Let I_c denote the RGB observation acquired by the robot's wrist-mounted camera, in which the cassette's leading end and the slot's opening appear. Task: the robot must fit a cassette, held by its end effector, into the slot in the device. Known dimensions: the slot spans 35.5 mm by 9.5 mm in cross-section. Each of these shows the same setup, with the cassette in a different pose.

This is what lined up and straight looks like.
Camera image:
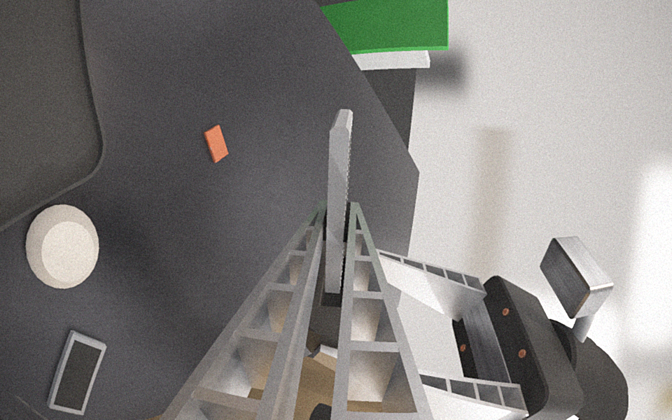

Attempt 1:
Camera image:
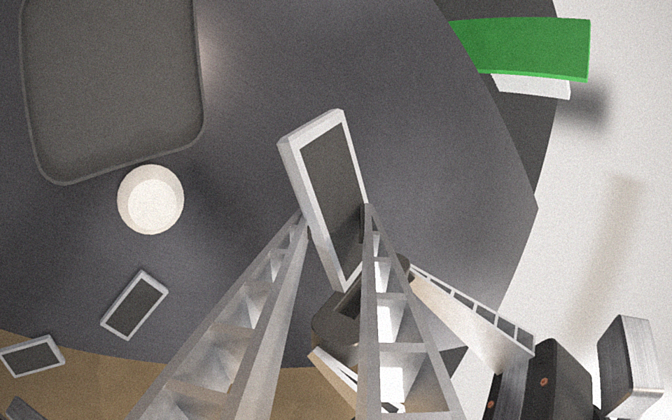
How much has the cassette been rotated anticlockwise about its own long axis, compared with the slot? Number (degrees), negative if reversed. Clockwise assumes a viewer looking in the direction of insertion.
-3
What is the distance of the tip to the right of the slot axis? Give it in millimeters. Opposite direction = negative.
-3.4

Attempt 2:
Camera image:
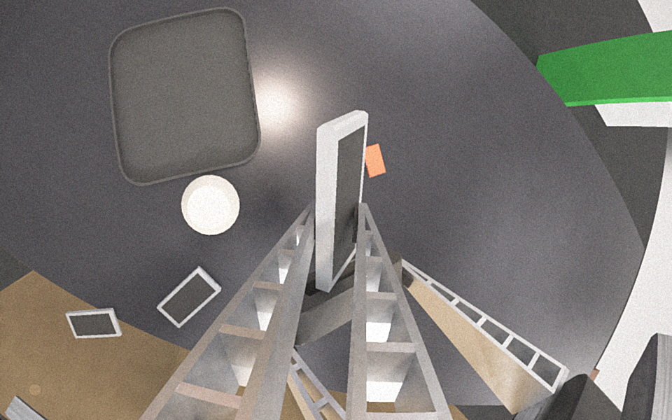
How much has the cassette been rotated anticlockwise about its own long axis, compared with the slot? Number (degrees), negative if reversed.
27
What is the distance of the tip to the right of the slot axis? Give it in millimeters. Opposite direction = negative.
1.0

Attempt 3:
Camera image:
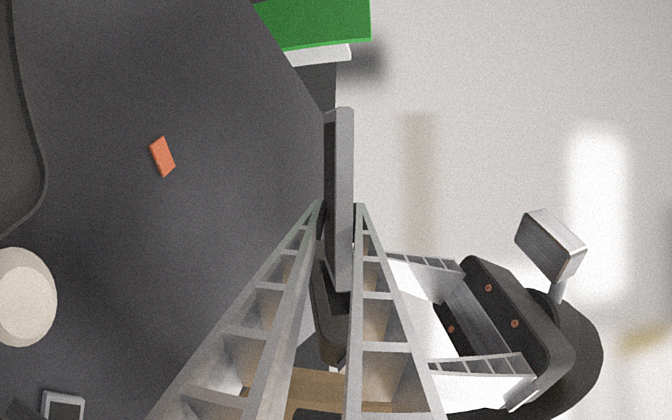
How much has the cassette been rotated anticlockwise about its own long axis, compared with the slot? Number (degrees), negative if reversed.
0
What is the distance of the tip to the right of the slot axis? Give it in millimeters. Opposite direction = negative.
0.0

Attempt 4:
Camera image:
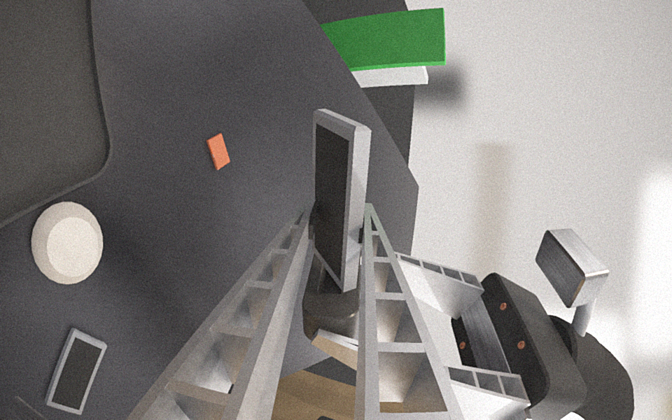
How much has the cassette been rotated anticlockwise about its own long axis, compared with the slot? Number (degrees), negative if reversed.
32
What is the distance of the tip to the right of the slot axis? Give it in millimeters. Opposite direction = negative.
-0.1

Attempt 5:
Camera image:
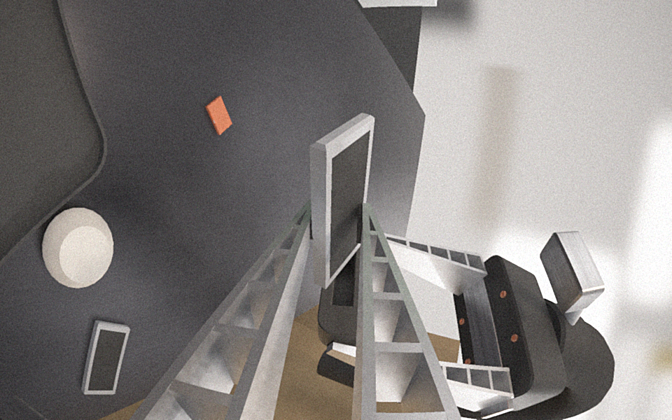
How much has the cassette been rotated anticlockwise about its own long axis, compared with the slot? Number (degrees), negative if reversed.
-27
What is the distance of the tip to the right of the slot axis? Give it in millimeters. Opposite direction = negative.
-3.0
